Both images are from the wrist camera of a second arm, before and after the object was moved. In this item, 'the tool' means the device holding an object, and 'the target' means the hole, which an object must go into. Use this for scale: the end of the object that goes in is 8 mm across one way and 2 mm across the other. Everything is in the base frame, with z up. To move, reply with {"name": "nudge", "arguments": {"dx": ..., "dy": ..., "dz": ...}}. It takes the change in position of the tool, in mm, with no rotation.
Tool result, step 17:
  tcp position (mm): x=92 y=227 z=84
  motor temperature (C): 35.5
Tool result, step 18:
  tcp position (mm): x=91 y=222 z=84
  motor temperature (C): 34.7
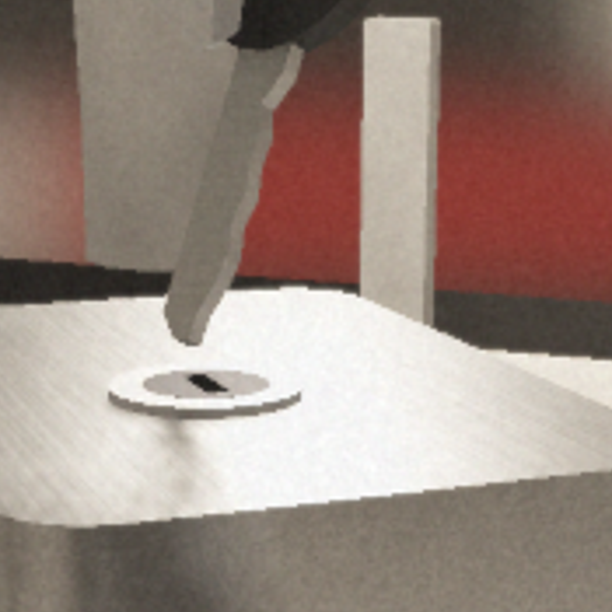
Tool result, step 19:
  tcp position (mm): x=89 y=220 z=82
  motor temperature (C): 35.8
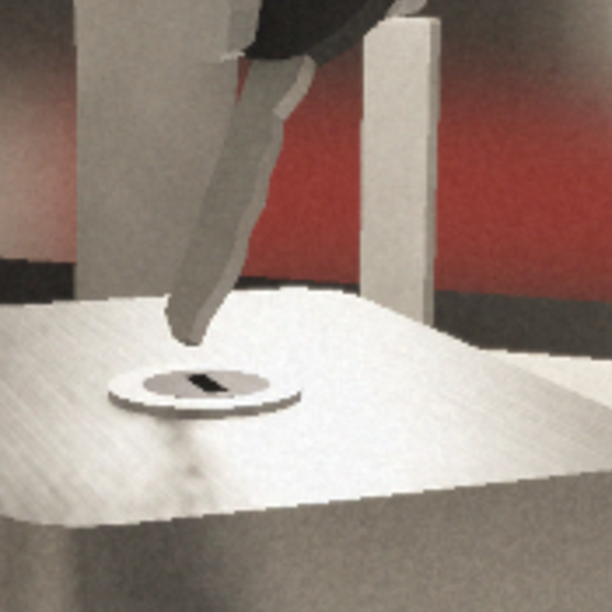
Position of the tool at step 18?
x=91 y=222 z=84
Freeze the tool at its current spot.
{"name": "nudge", "arguments": {"dx": 0, "dy": 0, "dz": 0}}
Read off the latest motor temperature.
35.8 C
